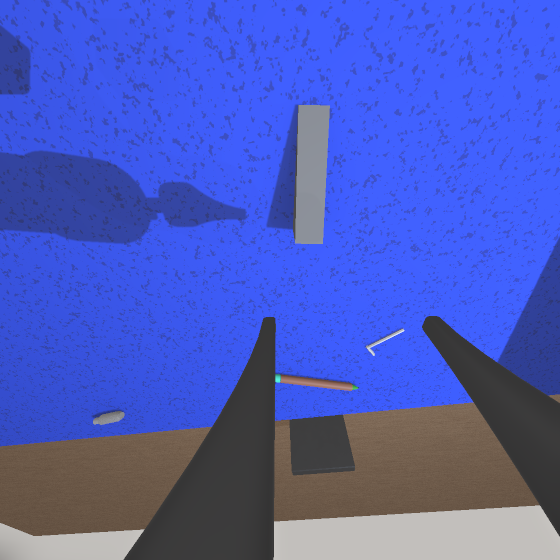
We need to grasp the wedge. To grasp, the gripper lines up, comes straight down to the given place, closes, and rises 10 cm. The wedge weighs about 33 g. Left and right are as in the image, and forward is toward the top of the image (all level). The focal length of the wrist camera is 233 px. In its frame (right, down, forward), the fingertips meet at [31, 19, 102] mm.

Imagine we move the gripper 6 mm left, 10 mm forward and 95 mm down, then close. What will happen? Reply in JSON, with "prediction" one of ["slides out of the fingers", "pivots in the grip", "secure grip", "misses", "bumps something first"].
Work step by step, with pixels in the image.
Open fingertips: [268, 228] and [353, 228]
Their height above the table: 34 mm
Way in: clear.
Between the pads: nothing. They close 4 mm short of it.
Answer: {"prediction": "misses"}
